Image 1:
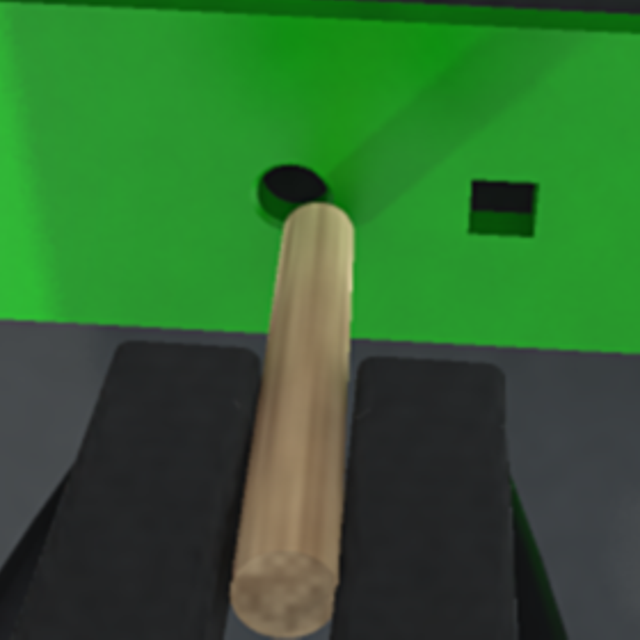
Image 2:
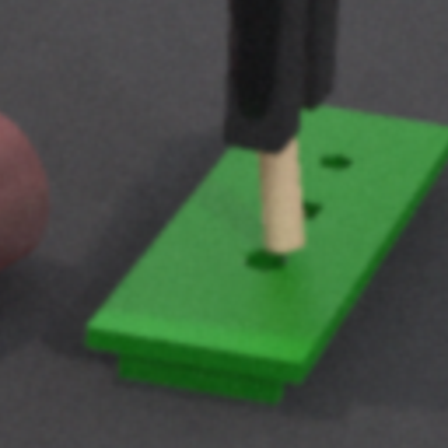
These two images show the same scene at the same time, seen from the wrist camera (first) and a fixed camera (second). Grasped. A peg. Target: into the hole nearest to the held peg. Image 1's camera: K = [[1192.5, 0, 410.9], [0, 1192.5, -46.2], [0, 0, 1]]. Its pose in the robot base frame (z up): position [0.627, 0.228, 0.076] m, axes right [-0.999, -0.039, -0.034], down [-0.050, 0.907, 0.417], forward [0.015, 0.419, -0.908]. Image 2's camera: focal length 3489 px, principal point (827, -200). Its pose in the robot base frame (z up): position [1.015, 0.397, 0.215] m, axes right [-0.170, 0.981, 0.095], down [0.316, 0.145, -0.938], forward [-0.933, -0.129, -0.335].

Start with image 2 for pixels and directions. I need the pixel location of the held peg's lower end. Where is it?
(284, 243)

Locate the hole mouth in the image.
(264, 259)

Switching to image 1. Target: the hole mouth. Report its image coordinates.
(291, 197)

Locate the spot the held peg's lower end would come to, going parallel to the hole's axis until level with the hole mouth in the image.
(320, 220)

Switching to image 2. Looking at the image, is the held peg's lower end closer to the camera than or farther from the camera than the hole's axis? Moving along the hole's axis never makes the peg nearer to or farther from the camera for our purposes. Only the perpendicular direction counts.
farther

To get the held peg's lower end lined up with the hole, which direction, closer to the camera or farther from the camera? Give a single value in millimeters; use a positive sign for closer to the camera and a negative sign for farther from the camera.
1

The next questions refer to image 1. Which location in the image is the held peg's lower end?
(318, 234)

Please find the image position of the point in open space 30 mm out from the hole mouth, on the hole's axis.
(212, 578)

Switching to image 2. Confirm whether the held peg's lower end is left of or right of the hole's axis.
right

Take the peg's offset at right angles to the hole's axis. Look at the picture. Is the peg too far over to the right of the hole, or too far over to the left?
right

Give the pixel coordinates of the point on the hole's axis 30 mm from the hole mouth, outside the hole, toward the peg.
(274, 41)

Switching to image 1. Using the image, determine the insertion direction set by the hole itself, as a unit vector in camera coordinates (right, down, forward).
[0.03, -0.42, 0.91]

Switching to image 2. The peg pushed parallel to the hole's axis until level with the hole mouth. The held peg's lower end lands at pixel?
(284, 254)

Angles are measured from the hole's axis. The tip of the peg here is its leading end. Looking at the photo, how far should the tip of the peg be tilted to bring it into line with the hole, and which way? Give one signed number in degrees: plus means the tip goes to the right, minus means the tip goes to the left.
-7°

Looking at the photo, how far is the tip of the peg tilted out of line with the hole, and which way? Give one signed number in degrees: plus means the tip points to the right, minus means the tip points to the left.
7°

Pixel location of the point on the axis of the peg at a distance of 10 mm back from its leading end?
(278, 169)

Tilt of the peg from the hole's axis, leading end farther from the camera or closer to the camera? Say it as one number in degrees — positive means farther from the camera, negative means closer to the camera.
-5

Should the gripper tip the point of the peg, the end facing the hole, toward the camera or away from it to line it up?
Away from it

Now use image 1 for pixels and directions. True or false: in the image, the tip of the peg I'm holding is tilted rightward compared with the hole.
False

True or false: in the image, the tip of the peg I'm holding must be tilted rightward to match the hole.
True
